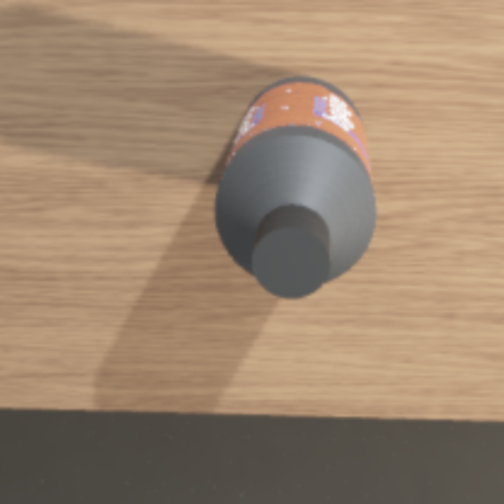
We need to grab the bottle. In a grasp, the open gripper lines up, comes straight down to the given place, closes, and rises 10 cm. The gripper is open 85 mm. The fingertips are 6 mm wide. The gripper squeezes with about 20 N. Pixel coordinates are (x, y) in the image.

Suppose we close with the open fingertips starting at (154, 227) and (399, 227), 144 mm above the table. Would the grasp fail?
Yes
